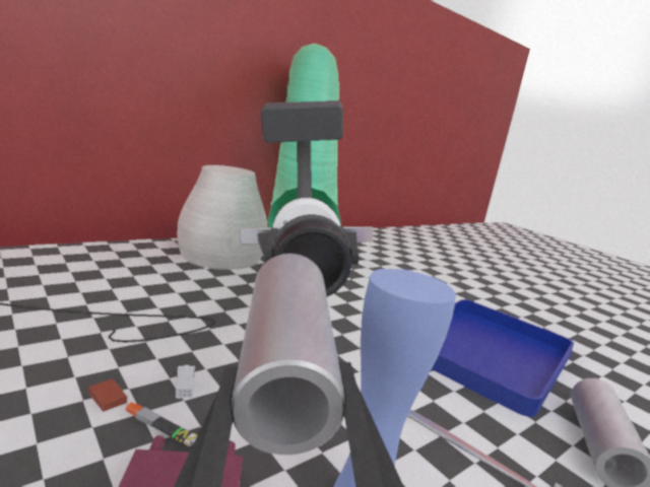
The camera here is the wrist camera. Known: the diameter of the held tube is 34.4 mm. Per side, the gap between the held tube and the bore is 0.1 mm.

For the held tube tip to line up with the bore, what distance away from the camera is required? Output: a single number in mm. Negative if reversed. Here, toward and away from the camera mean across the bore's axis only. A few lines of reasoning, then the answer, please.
Tip at [289, 286], bore at [312, 265]
Gap along the axis ≈ 23.4 mm
Pushed straight in, it lands at [289, 268]
Its miss has a component of 2.4 px farther from the camera
Scale that way ≈ 1.68 px/mm
Offset = 2.4 / 1.68 = 1.4 mm
Final answer: -1.4
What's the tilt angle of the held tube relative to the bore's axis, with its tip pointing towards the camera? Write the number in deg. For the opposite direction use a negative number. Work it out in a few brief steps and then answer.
Tip at [289, 286]
50 mm back along its center line: [289, 337]
If it were straight, that would be at [289, 337]
The difference has a component of 0.0 px farther from the camera
At about 2.25 px/mm, that's 0.0 / 2.25 = 0.0 mm
Its tail end leans asin(0.0 / 50) = 0° that way
Final answer: 0
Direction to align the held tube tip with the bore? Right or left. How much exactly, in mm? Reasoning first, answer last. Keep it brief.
Tip at [289, 286], bore at [312, 265]
Gap along the axis ≈ 23.4 mm
Pushed straight in, it lands at [289, 268]
Its miss has a component of 23.4 px left
Scale that way ≈ 1.81 px/mm
Offset = 23.4 / 1.81 = 12.9 mm
Final answer: 12.9 mm right
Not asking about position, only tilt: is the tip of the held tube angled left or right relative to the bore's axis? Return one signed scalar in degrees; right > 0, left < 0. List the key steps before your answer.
Tip at [289, 286]
50 mm back along its center line: [289, 337]
If it were straight, that would be at [289, 337]
The difference has a component of 0.0 px left
At about 2.57 px/mm, that's 0.0 / 2.57 = 0.0 mm
Its tail end leans asin(0.0 / 50) = 0° that way
Final answer: 0
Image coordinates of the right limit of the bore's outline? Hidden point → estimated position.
[344, 263]
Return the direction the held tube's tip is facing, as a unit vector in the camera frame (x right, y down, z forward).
[-0.07, -0.31, 0.95]
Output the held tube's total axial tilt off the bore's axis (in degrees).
0
